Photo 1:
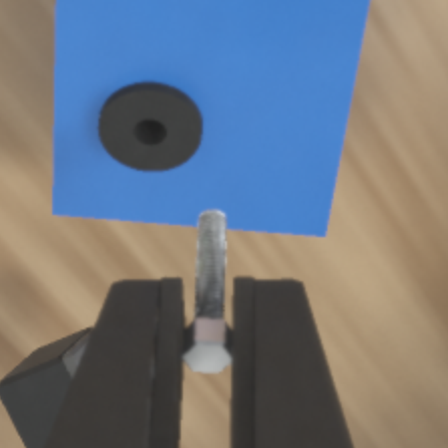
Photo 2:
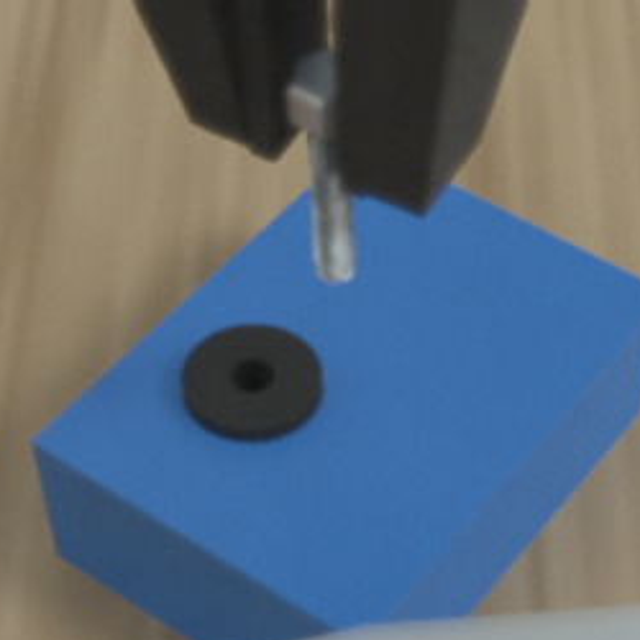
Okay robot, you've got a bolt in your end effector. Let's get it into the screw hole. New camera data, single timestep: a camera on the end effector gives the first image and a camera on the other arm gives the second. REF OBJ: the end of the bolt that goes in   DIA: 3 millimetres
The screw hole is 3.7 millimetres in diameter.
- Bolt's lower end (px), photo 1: [212, 218]
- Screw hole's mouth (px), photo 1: [150, 132]
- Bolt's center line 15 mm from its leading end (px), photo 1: [208, 332]
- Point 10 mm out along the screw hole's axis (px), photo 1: [143, 190]
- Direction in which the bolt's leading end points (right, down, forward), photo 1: [-0.02, -0.68, 0.73]
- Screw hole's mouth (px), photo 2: [251, 375]
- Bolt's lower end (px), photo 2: [334, 268]
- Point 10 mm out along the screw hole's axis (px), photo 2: [246, 287]
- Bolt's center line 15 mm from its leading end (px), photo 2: [328, 113]
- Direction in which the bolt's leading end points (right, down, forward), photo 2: [0.02, 0.49, 0.87]
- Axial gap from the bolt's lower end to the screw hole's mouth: 15 mm
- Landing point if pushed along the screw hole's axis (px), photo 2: [334, 405]
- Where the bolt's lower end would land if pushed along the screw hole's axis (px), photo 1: [216, 128]

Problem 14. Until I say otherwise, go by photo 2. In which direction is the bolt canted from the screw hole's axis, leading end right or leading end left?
Right

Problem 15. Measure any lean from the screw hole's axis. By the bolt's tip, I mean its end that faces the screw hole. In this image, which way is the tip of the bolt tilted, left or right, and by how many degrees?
Right, 2 degrees

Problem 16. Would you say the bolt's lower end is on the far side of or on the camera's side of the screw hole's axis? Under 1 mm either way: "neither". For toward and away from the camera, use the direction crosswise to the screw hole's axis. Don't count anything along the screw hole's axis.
Camera's side

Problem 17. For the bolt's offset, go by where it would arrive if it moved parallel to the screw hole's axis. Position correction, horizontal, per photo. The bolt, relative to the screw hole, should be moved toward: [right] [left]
Left

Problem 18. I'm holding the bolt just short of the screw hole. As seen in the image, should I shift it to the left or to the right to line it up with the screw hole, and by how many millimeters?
To the left, 7 mm

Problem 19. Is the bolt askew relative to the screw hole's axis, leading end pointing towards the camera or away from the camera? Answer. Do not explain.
Away

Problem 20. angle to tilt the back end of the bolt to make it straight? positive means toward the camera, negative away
-4°
